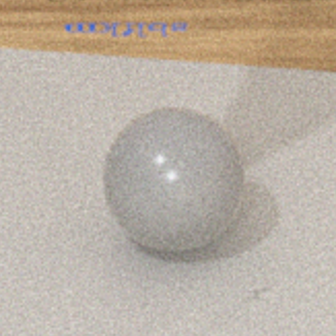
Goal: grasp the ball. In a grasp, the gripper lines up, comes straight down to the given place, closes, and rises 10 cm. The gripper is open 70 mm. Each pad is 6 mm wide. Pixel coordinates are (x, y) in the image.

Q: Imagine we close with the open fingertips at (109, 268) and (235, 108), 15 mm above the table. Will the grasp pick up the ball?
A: Yes
